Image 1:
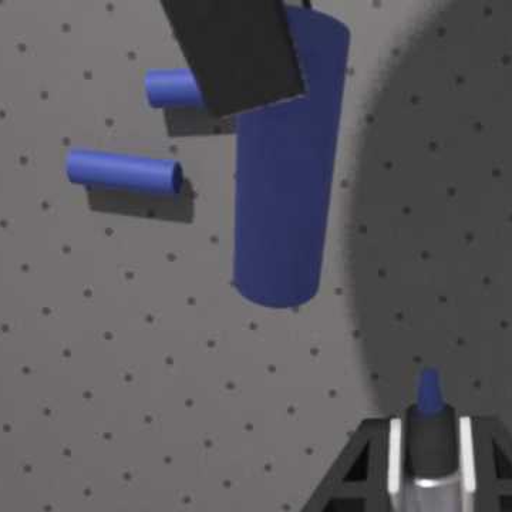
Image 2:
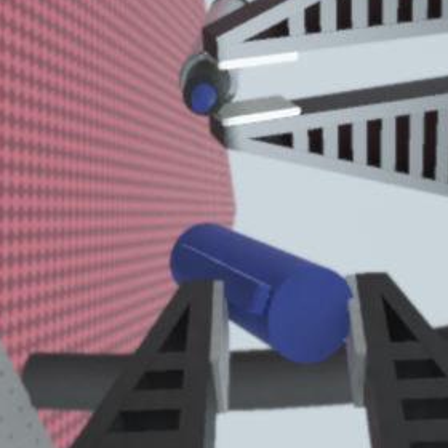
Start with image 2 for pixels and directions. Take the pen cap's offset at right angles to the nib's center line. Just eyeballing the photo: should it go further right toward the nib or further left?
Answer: It should go further left.
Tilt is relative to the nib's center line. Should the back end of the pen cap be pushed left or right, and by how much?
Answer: Left, 22°
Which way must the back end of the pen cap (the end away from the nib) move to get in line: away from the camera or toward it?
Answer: Away from the camera
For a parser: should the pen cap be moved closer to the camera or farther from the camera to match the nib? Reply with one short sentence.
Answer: It should be moved closer to the camera.
